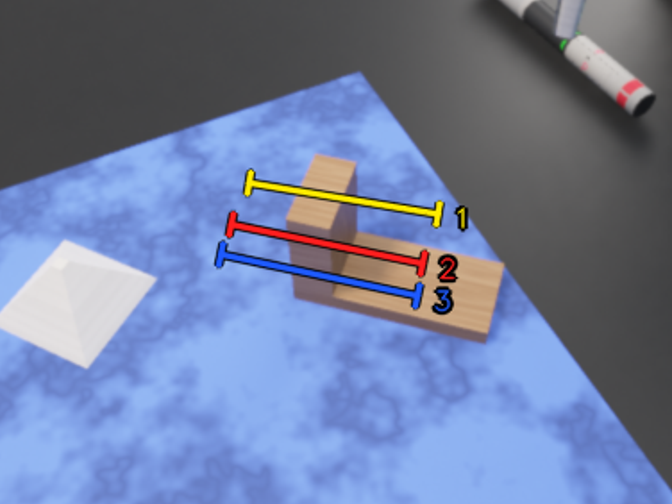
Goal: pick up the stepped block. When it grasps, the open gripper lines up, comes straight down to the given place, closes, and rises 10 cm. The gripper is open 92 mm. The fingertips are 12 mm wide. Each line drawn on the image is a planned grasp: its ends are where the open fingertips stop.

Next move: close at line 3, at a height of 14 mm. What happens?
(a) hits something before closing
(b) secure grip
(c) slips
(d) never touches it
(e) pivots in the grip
b
